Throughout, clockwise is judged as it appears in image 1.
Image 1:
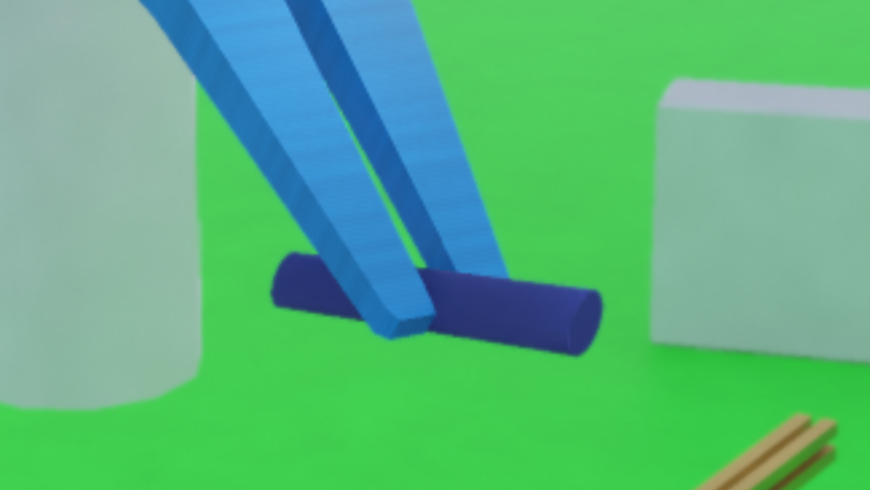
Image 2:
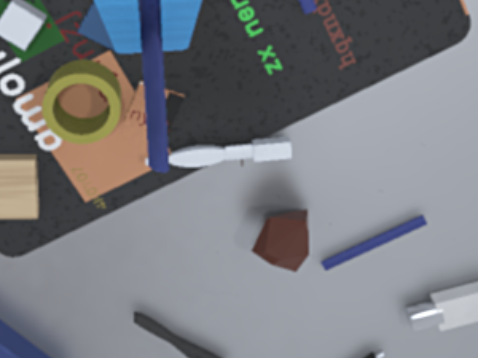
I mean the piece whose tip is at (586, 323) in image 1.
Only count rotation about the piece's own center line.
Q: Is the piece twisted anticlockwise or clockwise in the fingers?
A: clockwise
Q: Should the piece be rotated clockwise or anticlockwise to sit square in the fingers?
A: anticlockwise
